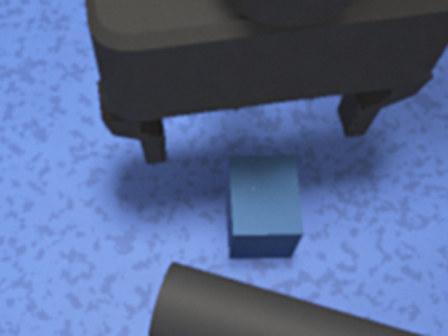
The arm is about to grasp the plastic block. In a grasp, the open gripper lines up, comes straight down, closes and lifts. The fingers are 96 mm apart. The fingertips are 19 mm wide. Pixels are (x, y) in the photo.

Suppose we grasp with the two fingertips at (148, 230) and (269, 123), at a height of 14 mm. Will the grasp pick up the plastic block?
No.
